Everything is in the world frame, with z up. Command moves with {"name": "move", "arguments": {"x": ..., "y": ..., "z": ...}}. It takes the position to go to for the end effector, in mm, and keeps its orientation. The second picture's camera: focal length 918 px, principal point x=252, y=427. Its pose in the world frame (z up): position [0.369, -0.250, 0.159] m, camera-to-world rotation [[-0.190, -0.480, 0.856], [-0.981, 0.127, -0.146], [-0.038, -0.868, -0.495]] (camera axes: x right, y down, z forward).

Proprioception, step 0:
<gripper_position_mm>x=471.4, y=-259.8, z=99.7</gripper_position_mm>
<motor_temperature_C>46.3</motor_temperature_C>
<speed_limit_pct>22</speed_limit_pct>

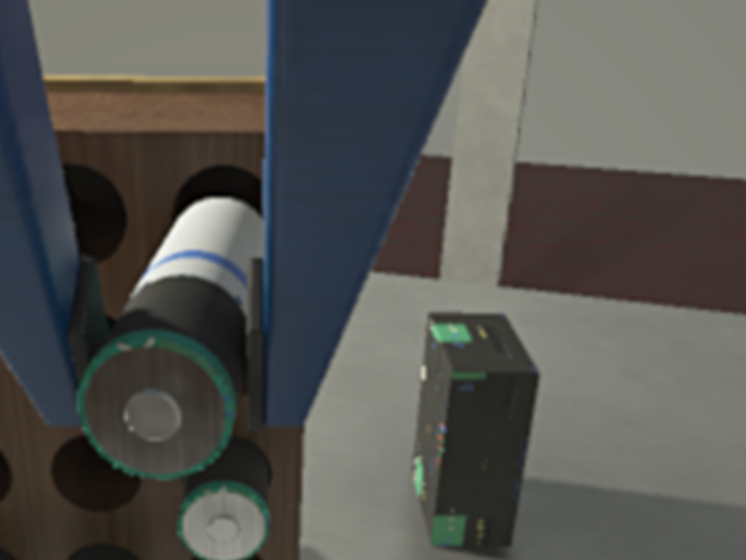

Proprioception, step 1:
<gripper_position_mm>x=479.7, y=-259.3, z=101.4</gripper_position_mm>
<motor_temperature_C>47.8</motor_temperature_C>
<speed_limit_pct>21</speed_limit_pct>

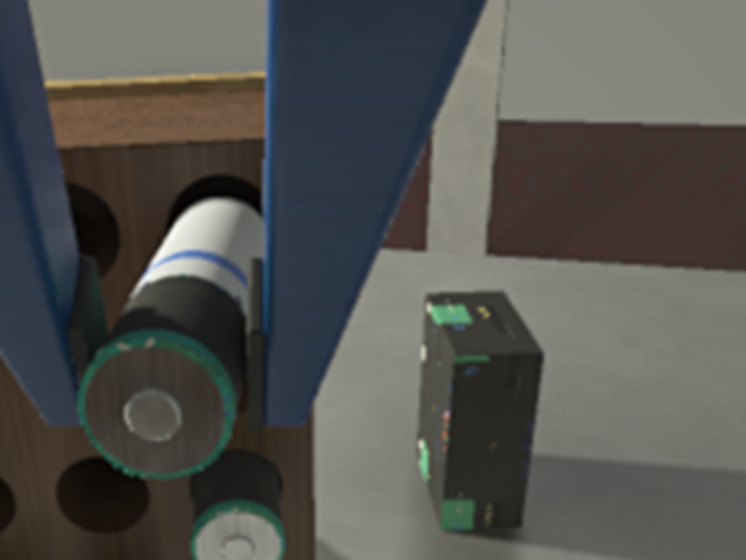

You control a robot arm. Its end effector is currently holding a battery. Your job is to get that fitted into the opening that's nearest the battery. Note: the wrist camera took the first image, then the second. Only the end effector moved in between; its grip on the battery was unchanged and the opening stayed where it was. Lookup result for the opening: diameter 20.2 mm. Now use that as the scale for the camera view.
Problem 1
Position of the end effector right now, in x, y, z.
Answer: x=479.7, y=-259.3, z=101.4
